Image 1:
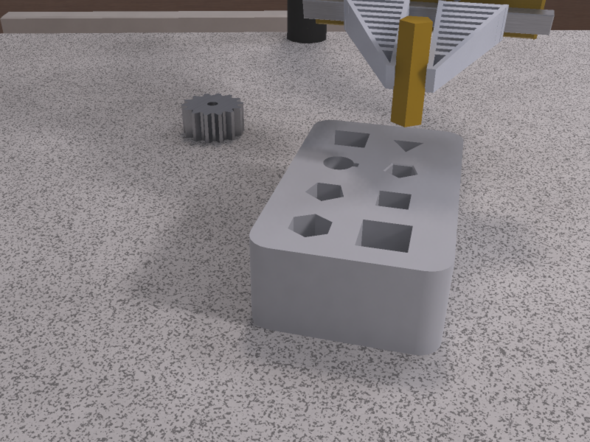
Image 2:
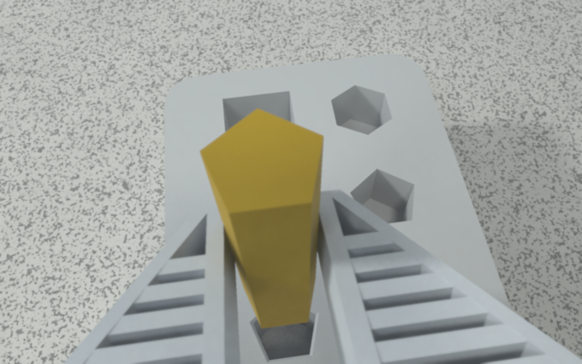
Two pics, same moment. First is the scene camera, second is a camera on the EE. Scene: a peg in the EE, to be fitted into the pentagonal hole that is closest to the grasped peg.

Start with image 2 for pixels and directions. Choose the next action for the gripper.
It's lined up and straight, so guide it straight in.

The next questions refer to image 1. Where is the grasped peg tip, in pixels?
[406, 121]

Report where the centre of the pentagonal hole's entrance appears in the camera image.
[401, 170]

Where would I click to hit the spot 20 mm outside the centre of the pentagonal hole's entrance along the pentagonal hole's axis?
[404, 135]

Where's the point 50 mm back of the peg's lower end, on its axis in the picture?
[416, 23]

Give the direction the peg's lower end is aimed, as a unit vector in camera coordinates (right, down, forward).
[-0.01, 0.86, 0.51]

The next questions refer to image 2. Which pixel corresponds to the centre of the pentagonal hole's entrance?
[285, 328]

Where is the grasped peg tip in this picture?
[281, 293]

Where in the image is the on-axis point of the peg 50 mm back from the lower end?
[265, 167]

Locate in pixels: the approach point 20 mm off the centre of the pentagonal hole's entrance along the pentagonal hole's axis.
[283, 305]

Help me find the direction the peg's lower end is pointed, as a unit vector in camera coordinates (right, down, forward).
[0.02, 0.51, 0.86]

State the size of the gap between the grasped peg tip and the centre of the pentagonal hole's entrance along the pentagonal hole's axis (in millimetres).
28.1 mm

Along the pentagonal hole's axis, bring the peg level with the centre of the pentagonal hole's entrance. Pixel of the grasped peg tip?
[285, 328]

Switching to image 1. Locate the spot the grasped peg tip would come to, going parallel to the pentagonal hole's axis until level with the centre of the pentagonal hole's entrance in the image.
[401, 170]

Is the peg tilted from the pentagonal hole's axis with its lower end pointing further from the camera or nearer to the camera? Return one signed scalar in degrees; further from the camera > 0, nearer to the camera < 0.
0
